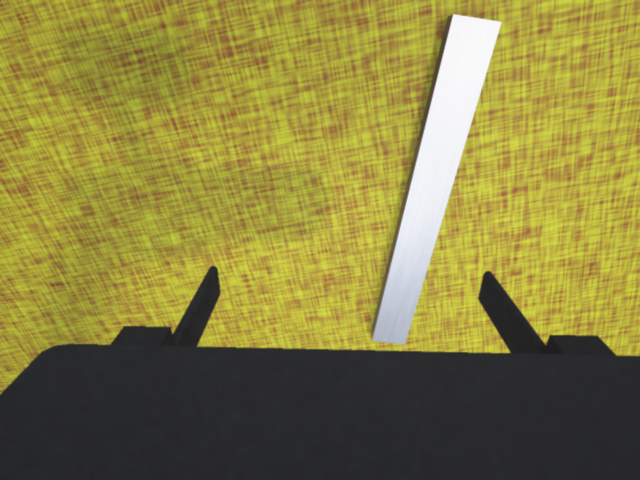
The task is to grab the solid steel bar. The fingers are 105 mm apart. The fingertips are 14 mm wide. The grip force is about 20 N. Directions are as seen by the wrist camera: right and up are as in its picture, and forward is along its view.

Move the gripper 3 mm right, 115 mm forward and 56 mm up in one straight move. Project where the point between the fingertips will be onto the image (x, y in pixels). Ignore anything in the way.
[340, 185]

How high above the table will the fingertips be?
24 mm

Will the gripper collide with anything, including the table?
No.

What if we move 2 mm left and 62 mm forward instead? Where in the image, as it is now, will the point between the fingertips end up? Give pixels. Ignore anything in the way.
[337, 270]

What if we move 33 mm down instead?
[349, 363]

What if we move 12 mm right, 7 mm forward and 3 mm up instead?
[377, 273]

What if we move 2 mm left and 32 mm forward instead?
[339, 275]

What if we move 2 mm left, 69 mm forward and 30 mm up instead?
[337, 217]

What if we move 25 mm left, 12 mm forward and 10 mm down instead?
[289, 302]

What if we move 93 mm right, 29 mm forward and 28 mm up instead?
[538, 218]

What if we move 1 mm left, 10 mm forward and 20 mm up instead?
[344, 232]
